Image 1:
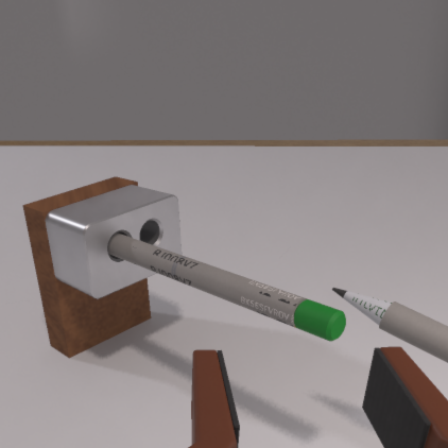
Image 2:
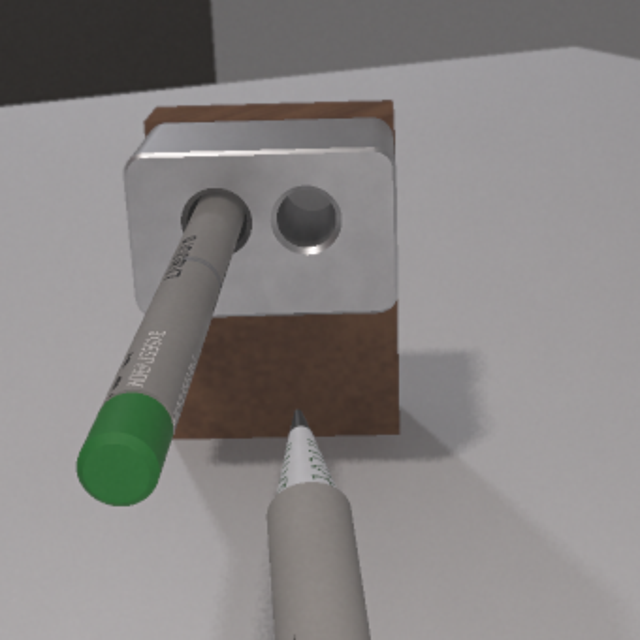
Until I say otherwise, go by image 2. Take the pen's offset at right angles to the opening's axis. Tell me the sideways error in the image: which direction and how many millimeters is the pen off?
Right, 3 mm

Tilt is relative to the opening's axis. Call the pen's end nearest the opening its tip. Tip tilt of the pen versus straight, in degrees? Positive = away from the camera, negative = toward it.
-11.7°

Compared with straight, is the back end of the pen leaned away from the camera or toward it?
Away from the camera

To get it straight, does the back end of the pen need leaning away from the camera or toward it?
Toward the camera

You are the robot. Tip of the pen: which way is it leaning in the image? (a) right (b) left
b
